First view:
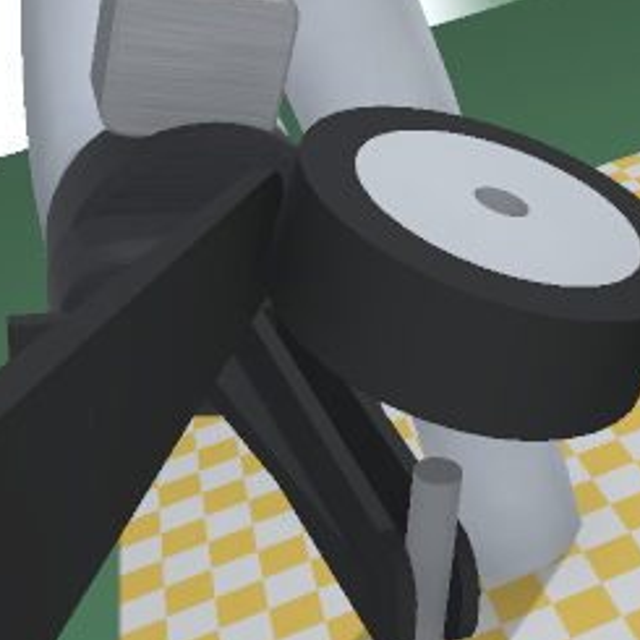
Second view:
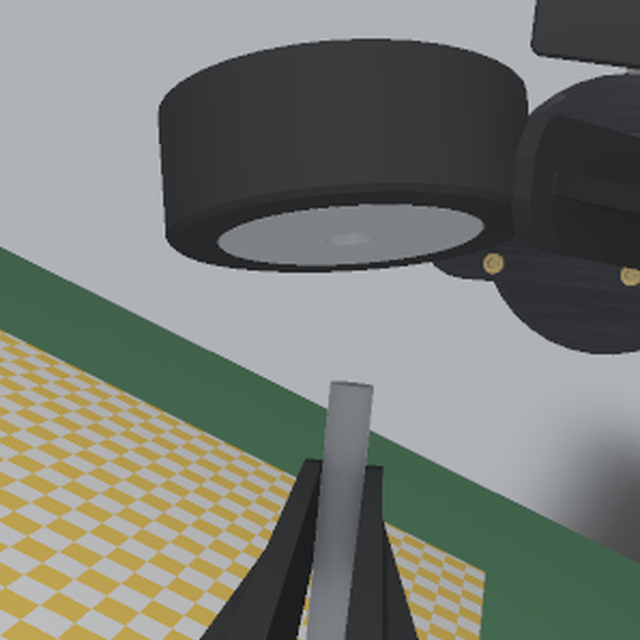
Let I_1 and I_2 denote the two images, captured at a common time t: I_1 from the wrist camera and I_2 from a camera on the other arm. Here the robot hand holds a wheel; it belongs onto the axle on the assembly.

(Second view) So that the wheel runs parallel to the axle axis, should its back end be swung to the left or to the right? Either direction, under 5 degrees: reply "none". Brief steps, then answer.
Leading end at [351, 239]
10 mm back along its center line: [346, 168]
If it were straight, that would be at [358, 166]
The difference has a component of 11.4 px to the left
At about 7.09 px/mm, that's 11.4 / 7.09 = 1.6 mm
Its back end leans asin(1.6 / 10) = 9° that way, so its leading end points to the right
Answer: Right

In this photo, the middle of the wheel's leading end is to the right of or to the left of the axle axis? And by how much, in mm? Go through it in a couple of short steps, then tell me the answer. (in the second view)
Leading end at [351, 239], axle at [352, 384]
Gap along the axis ≈ 20.9 mm
Pushed straight on, it lands at [337, 385]
Its miss has a component of 14.9 px to the left
Scale that way ≈ 6.76 px/mm
Offset = 14.9 / 6.76 = 2.2 mm
Answer: Left, 2.2 mm

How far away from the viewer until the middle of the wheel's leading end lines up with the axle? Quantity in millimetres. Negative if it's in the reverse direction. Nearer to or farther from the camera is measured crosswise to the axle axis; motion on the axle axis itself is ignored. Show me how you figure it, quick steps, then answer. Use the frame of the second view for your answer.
The second view: leading end at [351, 239], axle at [352, 384]
The first view: leading end at [458, 315], axle at [438, 470]
Let g be the gap along the axis, d the offset away from the second view's camera, and s the offset to the right in the second view
s ≈ -2.2 mm
In the second view it looks 20.4 mm out along the axis: 1.0 g + 0.1 d = 20.4
In the first view it looks 19.9 mm out along the axis: 0.84 g - 0.49 d - 0.24 s = 19.9
Solving: g = 20.8 mm, d = -3.9 mm
Answer: 3.9

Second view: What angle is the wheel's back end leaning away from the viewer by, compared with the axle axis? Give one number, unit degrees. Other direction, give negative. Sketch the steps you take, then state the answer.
If it were straight, the wheel would be seen about 93° from end-on
It's seen about 102° from end-on
Its back end leans 102 - 93 = 9° away from the viewer, so its leading end points toward the viewer
Answer: 9
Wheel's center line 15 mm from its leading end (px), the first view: [495, 218]
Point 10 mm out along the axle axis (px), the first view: [445, 405]
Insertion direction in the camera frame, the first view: [-0.13, 0.93, 0.34]
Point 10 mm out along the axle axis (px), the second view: [358, 317]
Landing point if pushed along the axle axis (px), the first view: [442, 453]

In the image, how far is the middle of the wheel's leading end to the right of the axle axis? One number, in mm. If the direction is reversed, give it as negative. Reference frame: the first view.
0.3

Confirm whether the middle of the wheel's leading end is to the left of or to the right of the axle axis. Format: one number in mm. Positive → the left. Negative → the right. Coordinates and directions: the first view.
-0.3
